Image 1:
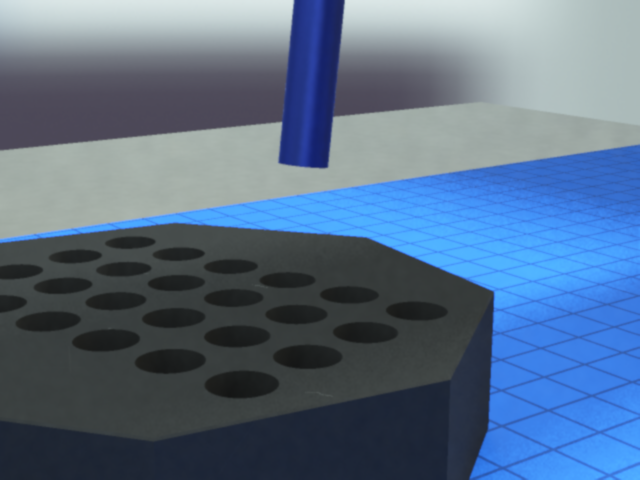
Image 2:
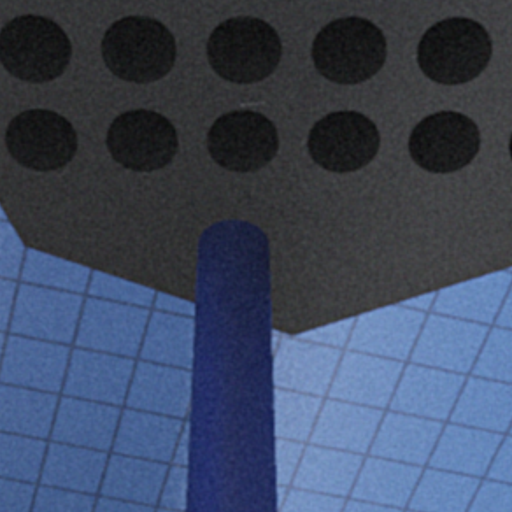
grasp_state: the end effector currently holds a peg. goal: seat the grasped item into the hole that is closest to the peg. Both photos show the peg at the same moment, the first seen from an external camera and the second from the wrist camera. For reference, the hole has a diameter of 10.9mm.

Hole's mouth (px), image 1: x=287, y=280
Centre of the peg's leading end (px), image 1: x=303, y=165
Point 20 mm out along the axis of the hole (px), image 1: x=287, y=177
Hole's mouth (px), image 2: x=242, y=141
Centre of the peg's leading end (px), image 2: x=233, y=246
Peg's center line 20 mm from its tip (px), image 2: x=232, y=367
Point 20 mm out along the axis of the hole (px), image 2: x=244, y=218
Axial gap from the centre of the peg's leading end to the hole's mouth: 22.1 mm
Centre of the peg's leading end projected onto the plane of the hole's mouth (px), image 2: x=233, y=158
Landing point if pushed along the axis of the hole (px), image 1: x=303, y=278

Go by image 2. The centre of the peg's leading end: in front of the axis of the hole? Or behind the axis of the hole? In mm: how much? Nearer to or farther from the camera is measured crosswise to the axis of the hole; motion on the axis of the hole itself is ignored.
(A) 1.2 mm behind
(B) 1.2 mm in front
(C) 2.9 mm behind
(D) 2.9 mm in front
C

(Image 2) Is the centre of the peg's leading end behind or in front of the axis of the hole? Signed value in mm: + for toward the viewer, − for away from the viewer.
-2.9

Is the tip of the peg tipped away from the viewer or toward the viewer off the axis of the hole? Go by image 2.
Toward

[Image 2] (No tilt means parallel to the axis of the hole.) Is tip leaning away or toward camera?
toward

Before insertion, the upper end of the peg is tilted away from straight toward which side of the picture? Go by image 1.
Right
